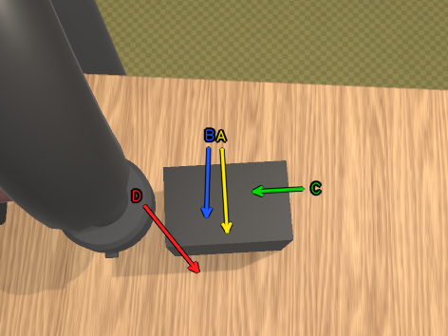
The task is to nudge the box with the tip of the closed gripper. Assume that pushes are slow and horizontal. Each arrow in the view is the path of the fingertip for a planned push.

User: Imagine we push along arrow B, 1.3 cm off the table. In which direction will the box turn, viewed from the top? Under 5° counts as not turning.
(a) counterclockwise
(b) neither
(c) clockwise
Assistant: a
